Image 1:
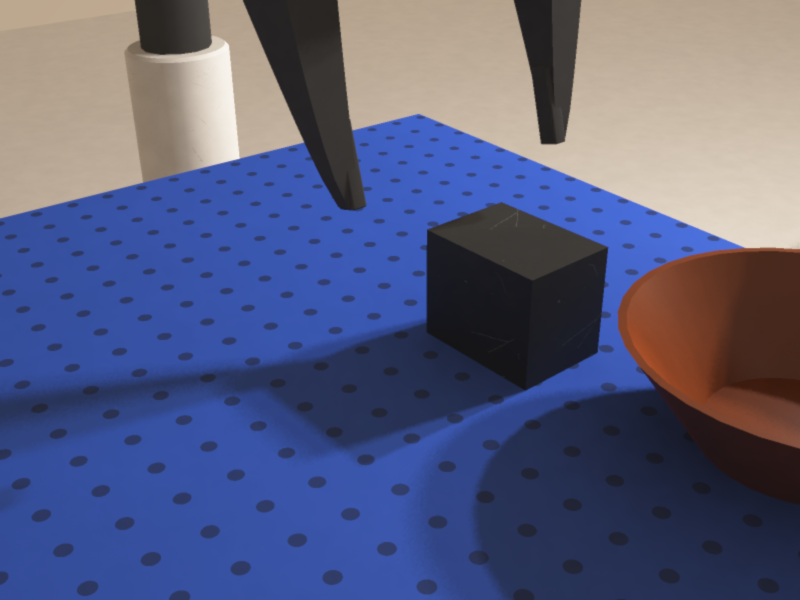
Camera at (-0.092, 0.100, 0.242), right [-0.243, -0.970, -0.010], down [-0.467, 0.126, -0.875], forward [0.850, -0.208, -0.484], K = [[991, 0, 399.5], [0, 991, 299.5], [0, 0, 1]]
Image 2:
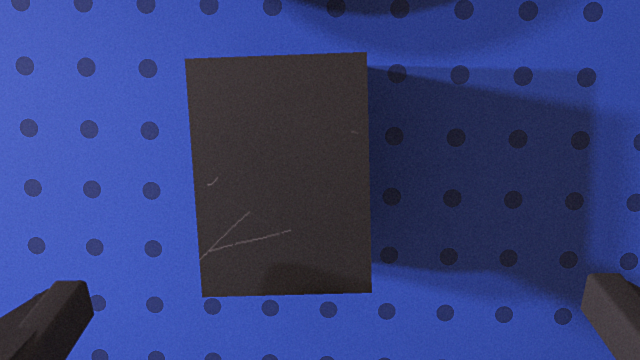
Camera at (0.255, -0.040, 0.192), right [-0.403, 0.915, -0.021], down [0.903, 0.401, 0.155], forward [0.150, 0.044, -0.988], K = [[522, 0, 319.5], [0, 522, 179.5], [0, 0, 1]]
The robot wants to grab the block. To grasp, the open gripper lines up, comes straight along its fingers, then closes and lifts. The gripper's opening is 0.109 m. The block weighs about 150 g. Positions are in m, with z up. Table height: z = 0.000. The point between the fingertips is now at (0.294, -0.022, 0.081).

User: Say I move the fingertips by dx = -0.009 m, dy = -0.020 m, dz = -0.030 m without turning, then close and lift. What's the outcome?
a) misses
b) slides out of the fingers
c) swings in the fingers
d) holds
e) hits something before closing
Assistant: d
